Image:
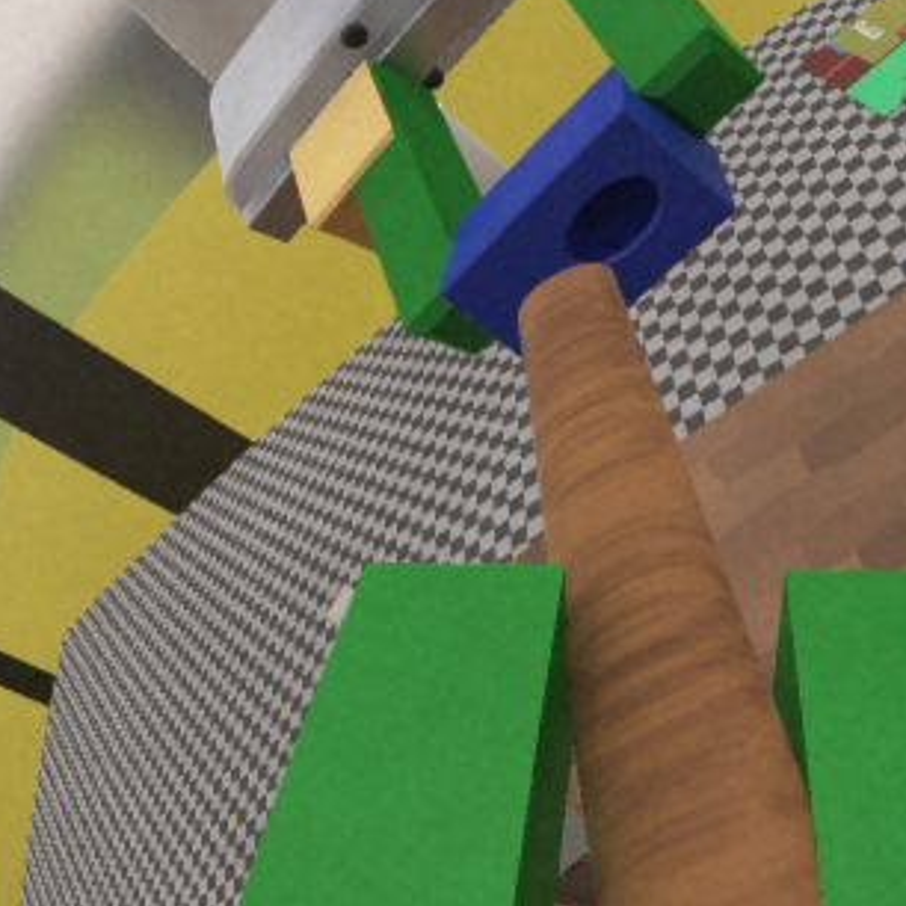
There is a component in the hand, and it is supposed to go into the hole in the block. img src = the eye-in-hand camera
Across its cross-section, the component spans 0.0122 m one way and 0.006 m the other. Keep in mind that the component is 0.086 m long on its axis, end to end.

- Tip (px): (565, 297)
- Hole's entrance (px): (613, 222)
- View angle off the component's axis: 21°
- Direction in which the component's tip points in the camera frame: [-0.16, -0.58, 0.80]
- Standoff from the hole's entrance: 10.3 mm
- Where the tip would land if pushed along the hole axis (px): (567, 260)
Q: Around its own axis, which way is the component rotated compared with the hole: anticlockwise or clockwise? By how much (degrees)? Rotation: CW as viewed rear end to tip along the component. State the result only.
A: Clockwise, 18°
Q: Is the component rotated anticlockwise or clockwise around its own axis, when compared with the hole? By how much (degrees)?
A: Clockwise, 18°
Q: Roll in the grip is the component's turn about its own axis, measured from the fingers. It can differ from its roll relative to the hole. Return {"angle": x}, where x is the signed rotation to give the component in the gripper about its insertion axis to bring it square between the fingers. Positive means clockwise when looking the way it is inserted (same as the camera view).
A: {"angle": 28}
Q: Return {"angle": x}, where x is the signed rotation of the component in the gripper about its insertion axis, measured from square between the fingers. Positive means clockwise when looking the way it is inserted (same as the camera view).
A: {"angle": -28}
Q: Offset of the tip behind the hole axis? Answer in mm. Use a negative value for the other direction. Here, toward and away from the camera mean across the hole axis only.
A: 5.2
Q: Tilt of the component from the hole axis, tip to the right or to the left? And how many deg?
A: Left, 6°
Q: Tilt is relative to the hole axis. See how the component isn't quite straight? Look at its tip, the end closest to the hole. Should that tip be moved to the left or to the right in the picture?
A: Right
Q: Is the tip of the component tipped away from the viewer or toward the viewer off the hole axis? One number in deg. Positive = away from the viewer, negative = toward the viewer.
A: 6
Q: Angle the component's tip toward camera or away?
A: toward
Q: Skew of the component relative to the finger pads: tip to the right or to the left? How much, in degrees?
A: Left, 11°
